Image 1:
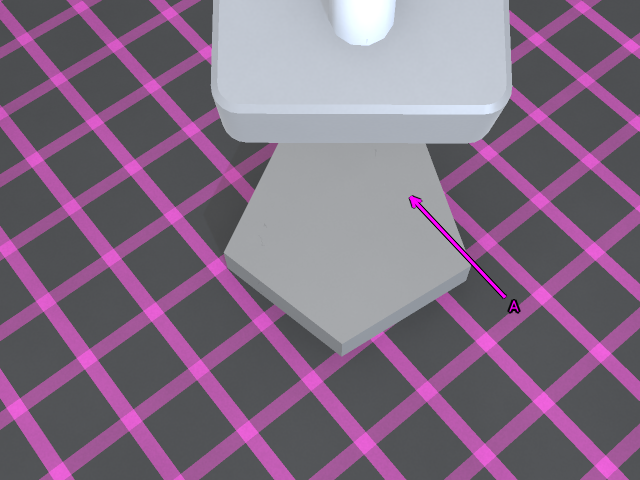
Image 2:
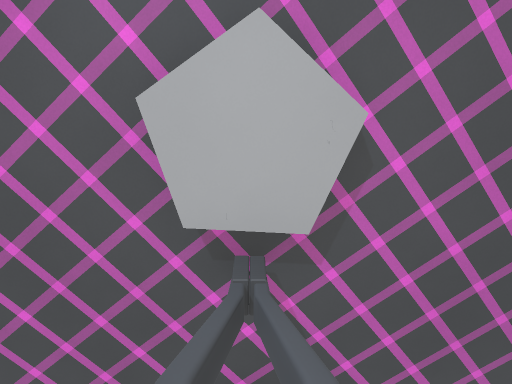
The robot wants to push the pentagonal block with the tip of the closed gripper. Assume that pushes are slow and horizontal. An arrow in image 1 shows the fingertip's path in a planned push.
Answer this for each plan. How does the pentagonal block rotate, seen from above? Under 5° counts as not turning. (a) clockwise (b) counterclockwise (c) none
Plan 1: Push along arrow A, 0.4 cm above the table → b
